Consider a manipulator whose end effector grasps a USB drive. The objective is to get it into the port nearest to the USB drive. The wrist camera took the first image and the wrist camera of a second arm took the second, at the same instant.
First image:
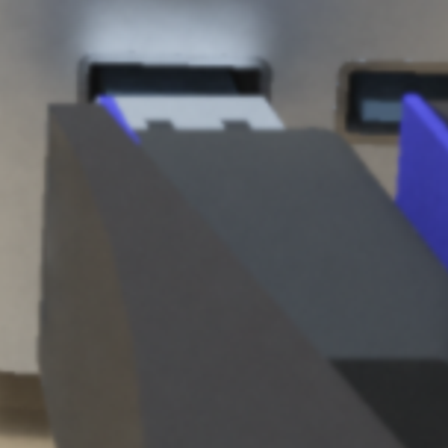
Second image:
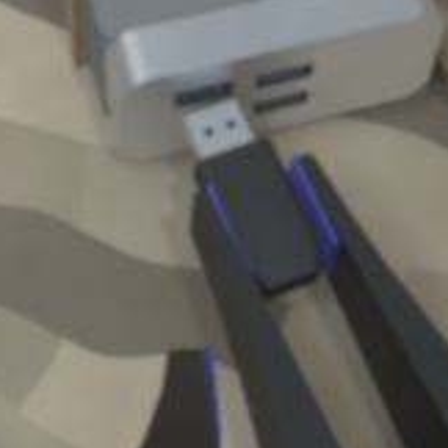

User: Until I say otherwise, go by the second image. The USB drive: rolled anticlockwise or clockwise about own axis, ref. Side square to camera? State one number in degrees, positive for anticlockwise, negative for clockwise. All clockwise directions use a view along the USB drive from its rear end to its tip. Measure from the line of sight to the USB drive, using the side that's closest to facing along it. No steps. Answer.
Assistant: -15
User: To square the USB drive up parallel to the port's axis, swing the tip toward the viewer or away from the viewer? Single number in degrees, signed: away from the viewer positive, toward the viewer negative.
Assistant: 3
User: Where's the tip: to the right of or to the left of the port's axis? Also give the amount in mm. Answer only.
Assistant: left, 0.2 mm
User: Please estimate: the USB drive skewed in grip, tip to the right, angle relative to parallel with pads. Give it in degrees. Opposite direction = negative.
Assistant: 0
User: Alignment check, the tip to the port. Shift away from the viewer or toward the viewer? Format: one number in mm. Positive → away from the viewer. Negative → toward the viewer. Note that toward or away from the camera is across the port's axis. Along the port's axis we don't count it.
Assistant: -0.9
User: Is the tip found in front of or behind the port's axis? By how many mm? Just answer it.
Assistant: behind, 0.9 mm
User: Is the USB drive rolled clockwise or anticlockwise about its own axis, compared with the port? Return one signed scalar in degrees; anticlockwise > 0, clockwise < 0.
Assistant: 0
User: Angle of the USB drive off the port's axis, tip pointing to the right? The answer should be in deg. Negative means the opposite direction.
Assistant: -6
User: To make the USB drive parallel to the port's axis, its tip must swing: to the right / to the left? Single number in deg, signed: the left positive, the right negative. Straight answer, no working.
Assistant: -6
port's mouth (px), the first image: (173,95)
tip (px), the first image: (178,125)
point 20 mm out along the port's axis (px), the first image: (203,190)
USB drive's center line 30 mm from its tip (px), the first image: (286,302)
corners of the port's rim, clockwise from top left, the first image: (88,60), (262,66), (258,131), (85,124)
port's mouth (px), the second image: (203,94)
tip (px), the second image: (208,112)
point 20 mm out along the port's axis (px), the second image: (230,171)
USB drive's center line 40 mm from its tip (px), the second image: (284,268)
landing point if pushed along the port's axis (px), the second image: (203,96)
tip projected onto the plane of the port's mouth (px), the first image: (172,108)
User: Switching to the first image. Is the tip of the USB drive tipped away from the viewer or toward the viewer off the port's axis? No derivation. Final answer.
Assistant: toward
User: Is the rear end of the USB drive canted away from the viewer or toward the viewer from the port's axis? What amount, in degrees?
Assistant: away, 4 deg
